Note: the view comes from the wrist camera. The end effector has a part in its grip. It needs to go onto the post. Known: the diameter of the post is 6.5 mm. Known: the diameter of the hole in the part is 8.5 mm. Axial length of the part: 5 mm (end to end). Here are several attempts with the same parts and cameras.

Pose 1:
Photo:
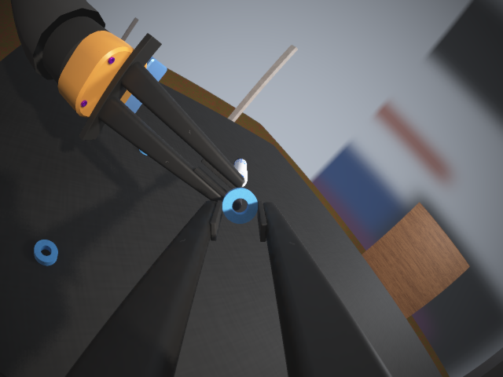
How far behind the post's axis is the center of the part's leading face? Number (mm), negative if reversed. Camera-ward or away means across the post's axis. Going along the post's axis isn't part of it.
-4

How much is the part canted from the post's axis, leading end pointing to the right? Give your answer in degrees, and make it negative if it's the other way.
-5.1

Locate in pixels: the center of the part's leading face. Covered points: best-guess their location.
(239, 204)

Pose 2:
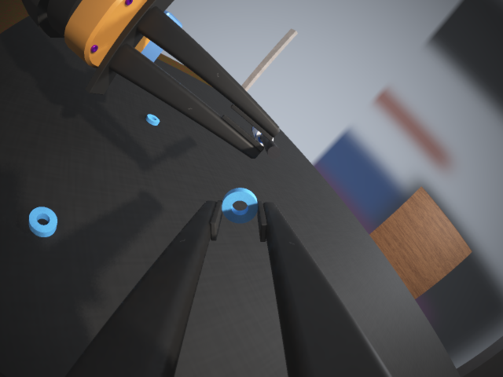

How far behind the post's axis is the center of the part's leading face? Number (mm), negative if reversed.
24

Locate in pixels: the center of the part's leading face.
(239, 203)

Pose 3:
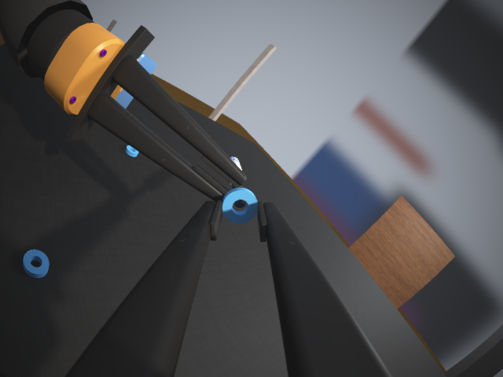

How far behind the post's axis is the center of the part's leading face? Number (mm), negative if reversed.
-1

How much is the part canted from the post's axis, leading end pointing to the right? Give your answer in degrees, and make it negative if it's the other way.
-2.2

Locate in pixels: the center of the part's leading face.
(239, 204)

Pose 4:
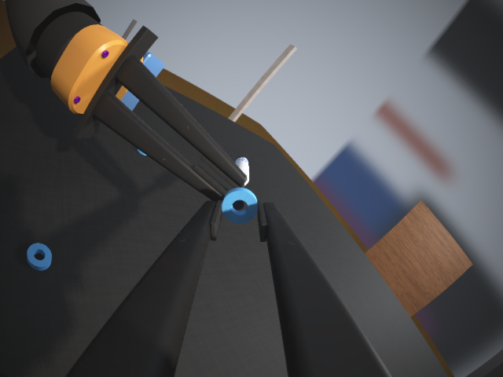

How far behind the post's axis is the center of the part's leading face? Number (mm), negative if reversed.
-1

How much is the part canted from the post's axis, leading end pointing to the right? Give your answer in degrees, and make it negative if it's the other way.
-0.7

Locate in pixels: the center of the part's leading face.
(239, 203)

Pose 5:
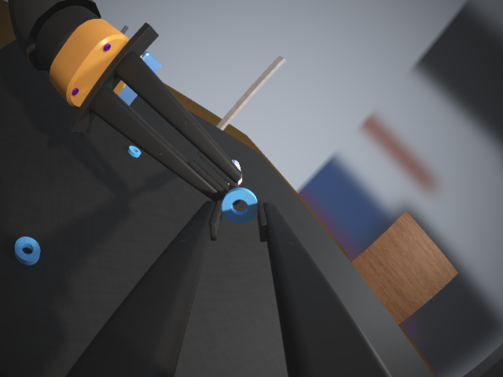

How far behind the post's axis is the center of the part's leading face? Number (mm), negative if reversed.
2

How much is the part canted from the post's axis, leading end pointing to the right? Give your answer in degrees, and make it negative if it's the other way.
3.4

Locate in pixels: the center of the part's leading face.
(240, 204)

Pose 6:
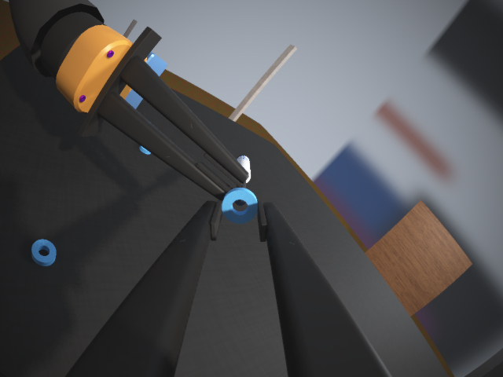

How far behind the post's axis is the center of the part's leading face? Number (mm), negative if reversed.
0

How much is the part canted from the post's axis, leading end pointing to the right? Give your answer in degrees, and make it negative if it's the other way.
0.0

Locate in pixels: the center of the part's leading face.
(240, 204)

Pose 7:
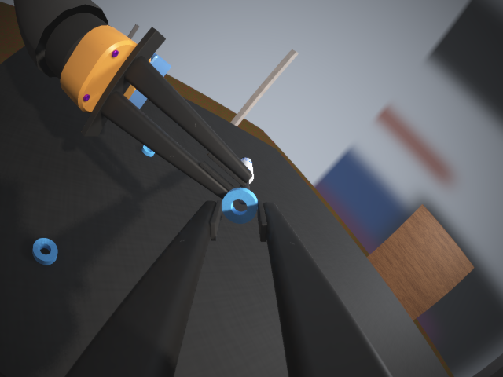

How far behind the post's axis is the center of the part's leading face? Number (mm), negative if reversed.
1

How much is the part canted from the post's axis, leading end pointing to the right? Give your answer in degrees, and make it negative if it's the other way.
8.6

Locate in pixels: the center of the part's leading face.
(240, 204)

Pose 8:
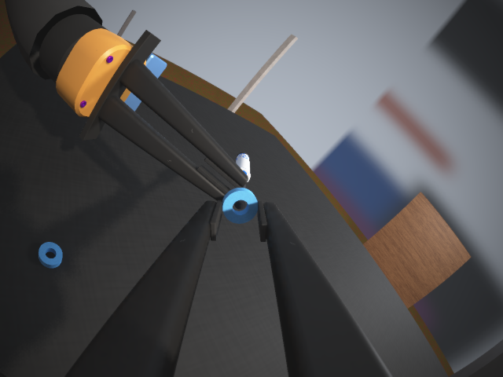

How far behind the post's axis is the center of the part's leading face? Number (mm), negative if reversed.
-4

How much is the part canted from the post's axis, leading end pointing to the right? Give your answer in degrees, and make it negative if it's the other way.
-9.6

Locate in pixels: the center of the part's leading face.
(239, 203)
